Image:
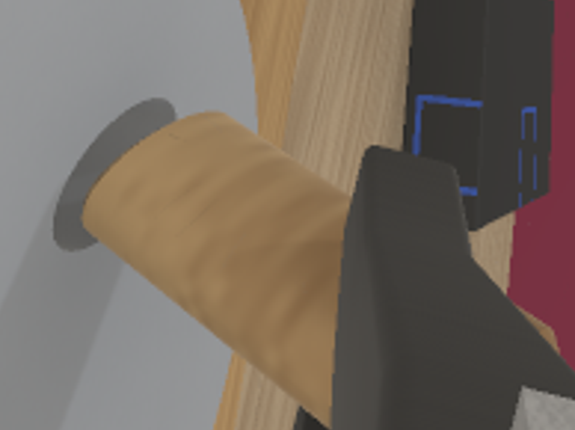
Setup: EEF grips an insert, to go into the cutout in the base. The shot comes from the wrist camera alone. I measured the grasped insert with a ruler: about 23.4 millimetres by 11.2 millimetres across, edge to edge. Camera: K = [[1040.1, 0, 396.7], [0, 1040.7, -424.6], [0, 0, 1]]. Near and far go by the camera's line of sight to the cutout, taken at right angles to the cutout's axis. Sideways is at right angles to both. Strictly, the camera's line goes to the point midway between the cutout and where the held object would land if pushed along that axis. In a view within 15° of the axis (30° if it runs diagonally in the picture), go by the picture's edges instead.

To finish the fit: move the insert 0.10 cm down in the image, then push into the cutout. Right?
No. Tilt the insert's back end 20.2° up in the image and 3.7° farther from the camera, pivoting on its tip. Roll it 5.1° counterclockwise, as seen from its back end. Then make that move, and slide it straight in.
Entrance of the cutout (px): (120, 169)
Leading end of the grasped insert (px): (156, 164)
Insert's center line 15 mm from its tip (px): (258, 238)
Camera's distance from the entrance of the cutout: 13.8 cm
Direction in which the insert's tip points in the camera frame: [-0.82, -0.21, 0.53]
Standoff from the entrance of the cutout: 0.45 cm
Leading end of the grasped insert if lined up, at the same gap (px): (155, 174)
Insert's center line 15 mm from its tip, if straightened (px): (279, 182)
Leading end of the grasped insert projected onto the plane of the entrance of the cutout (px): (121, 159)
